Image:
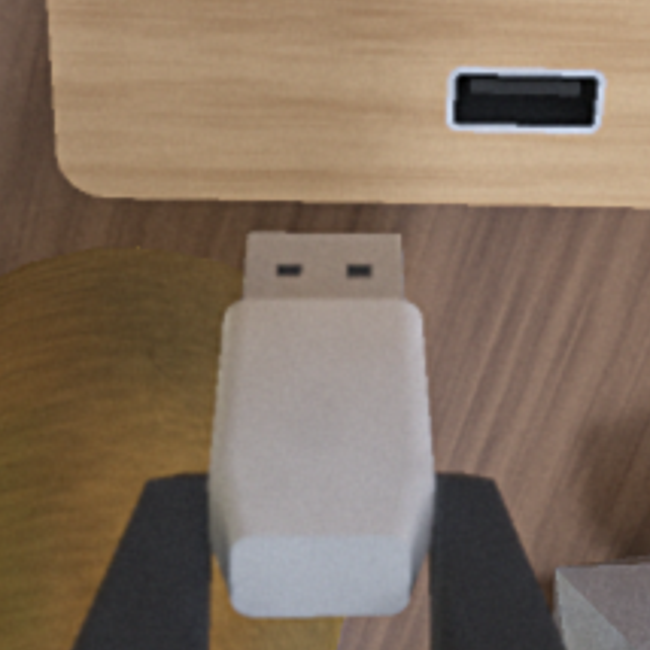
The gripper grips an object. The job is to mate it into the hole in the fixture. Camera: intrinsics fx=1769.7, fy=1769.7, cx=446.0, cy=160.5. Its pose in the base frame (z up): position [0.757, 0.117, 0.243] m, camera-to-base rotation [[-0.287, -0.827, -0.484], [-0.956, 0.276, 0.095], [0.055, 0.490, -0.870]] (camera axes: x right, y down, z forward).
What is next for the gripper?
Shift the object 0.0179 m right and 0.0023 m toward the camera. Then guide it straight in.
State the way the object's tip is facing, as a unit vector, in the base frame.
[-0.01, 0.00, -1.00]
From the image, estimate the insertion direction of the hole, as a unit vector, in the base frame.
[0.00, 0.00, -1.00]
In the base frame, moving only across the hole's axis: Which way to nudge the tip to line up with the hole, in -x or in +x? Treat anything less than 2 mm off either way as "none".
none
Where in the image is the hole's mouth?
x=525, y=100
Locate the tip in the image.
x=324, y=256
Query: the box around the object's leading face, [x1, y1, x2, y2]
[247, 231, 400, 280]
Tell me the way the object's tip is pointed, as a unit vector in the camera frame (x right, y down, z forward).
[-0.06, -0.48, 0.87]
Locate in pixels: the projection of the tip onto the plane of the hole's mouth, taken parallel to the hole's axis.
x=325, y=142
